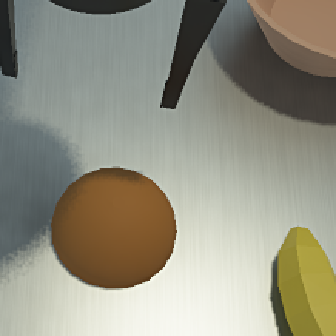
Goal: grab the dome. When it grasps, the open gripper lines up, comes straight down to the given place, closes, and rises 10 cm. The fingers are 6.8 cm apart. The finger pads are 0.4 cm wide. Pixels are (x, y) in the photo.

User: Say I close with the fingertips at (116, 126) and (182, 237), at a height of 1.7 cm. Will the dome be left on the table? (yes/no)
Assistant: yes
